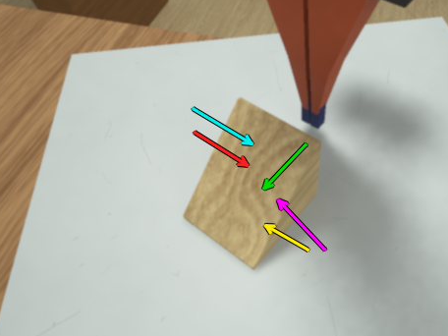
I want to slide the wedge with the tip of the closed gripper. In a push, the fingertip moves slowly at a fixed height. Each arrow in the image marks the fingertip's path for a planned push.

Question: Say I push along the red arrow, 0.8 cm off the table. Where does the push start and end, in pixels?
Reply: From (194, 132) to (247, 165)

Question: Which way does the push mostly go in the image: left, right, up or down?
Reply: right

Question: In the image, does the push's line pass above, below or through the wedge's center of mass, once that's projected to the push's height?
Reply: Above it

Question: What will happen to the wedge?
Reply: It slides, and turns clockwise by about 10° (seen from above).
